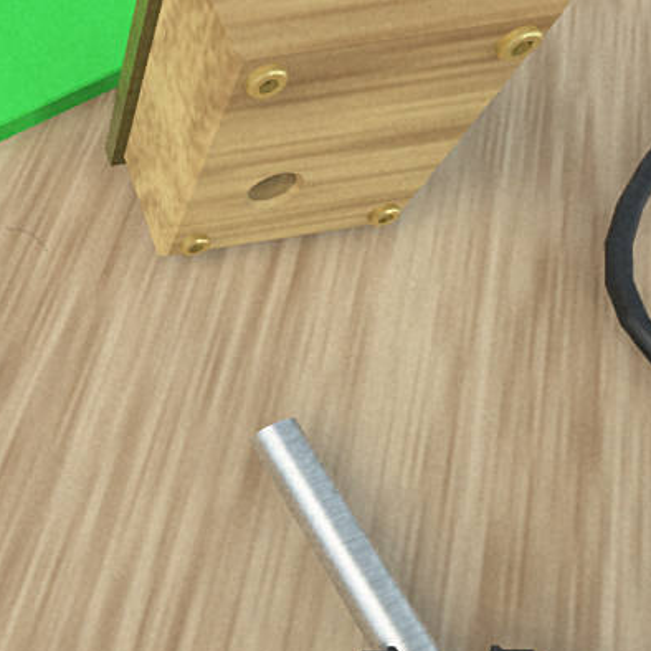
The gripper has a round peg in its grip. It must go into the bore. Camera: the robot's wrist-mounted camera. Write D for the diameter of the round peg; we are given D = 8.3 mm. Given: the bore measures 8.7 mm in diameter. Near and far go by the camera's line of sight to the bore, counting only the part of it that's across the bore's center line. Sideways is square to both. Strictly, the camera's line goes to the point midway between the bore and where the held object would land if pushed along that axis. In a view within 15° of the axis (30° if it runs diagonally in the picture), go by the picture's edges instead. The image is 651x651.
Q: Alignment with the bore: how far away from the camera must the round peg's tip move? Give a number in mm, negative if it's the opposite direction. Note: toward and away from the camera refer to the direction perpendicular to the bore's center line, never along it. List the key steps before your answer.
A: Tip at (272,429), bore at (273,191)
Gap along the axis ≈ 38.5 mm
Pushed straight in, it lands at (198,237)
Its miss has a component of 16.1 px further from the camera
Scale that way ≈ 2.56 px/mm
Offset = 16.1 / 2.56 = 6.3 mm
=> -6.3
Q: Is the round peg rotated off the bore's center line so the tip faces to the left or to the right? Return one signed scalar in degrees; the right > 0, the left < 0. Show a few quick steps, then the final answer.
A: Tip at (272,429)
30 mm back along its center line: (383,614)
If it were straight, that would be at (347,624)
The difference has a component of 37.9 px to the right
At about 7.31 px/mm, that's 37.9 / 7.31 = 5.2 mm
Its back end leans asin(5.2 / 30) = 10° that way, so its tip points to the left
=> -10
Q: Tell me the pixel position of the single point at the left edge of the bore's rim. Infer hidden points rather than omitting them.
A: (249,200)
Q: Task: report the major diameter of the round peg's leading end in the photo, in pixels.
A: 52 px
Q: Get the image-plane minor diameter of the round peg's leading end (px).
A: 9 px
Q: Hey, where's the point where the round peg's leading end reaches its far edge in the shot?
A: (275,433)
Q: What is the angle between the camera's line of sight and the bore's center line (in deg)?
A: 61°
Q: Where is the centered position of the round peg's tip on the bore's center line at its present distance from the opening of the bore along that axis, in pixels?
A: (365,392)
